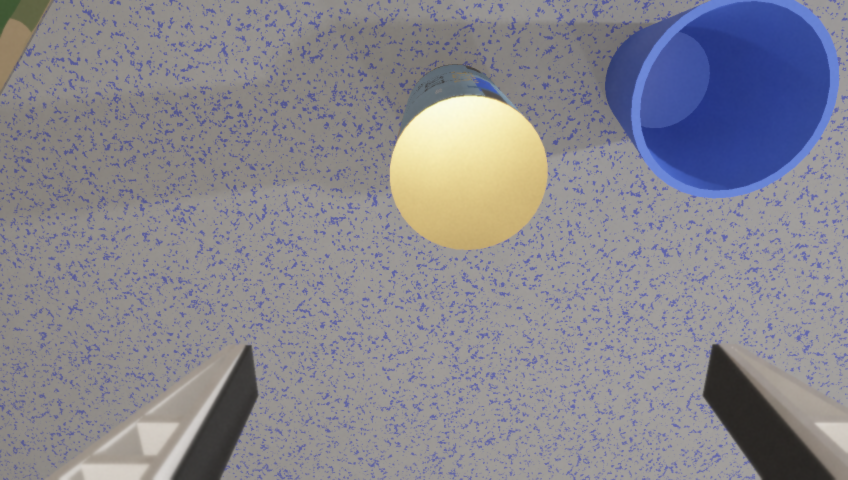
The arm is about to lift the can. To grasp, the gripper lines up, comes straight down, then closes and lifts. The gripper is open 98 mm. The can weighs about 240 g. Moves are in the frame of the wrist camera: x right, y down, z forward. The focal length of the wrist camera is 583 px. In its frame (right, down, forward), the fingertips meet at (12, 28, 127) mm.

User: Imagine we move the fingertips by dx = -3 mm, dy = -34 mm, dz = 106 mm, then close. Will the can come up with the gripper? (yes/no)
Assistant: no

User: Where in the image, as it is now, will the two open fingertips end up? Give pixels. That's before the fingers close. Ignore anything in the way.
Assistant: (323, 226) and (568, 225)

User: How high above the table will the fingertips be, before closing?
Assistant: 105 mm

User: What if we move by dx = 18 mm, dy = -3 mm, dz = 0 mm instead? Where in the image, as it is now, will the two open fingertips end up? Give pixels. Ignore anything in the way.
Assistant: (335, 354) and (787, 353)

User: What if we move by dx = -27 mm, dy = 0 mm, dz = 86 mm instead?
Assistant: (250, 317) and (518, 317)

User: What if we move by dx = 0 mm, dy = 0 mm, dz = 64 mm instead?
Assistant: (312, 326) and (611, 326)

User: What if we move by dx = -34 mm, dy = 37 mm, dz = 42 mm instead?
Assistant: (181, 464) and (519, 464)

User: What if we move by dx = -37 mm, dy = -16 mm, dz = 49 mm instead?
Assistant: (181, 280) and (506, 279)
